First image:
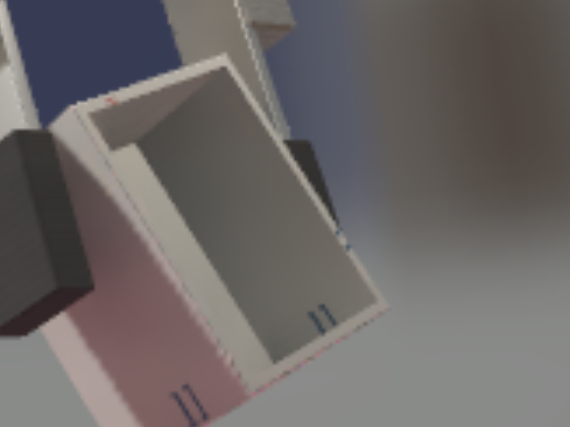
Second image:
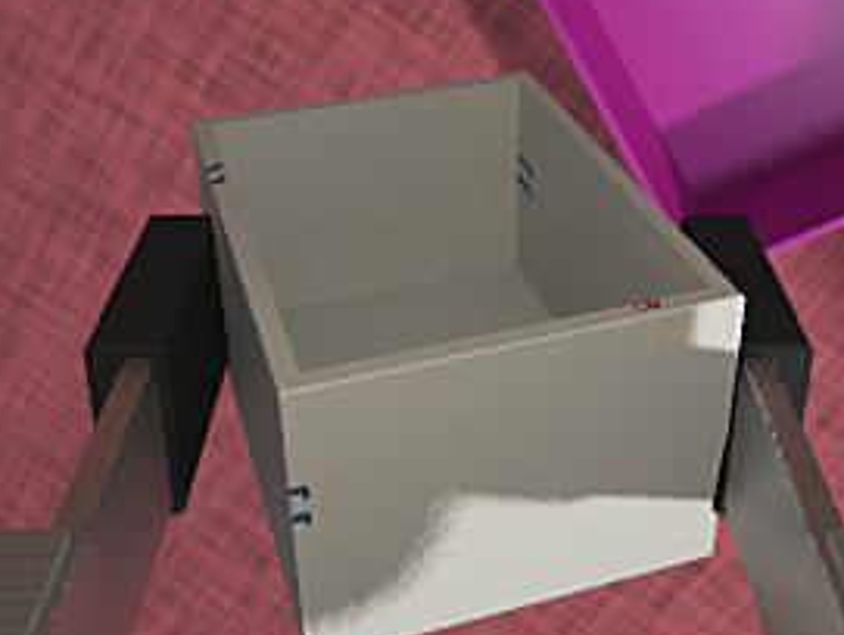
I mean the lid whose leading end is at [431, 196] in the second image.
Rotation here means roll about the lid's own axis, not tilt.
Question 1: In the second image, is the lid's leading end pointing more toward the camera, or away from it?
toward
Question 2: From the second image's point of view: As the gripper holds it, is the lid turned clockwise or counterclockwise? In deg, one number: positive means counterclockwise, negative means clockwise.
18
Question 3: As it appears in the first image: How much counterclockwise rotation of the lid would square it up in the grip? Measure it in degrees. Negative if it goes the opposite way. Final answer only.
-18
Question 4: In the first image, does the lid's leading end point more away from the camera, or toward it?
toward
